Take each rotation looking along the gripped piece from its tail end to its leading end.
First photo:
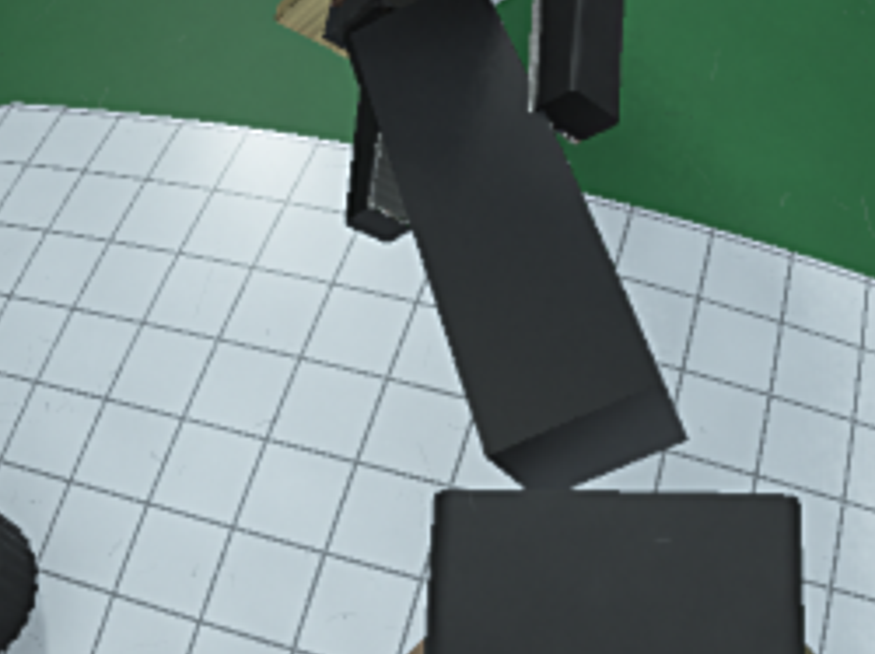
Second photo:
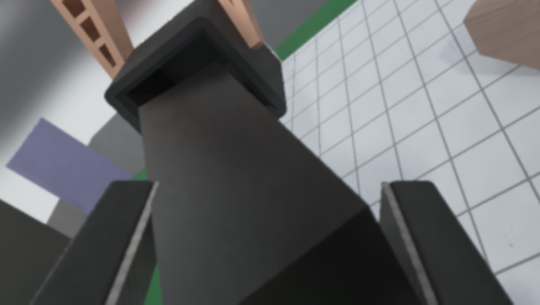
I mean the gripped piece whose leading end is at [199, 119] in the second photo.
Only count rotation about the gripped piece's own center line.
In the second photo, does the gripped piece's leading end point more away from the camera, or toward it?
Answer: Away

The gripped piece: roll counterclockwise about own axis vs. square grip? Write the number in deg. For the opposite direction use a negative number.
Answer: 29
